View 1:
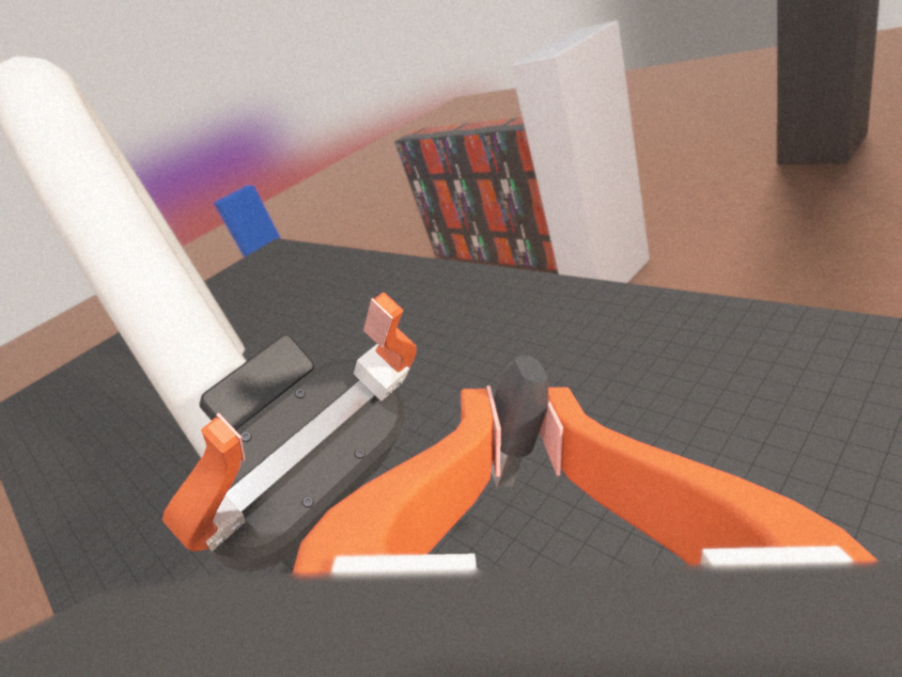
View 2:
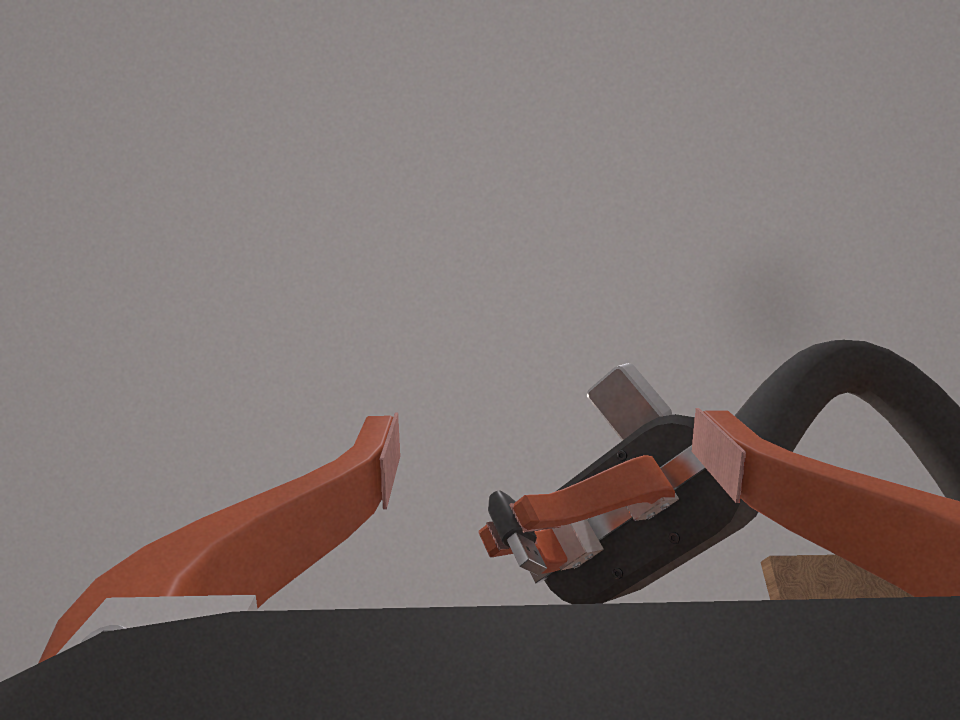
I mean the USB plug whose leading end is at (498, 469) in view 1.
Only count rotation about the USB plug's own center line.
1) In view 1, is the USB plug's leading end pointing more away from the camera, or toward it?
Away
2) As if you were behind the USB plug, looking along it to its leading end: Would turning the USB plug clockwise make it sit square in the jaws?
Yes
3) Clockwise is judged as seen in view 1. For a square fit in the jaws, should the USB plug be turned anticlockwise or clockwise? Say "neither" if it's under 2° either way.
Clockwise
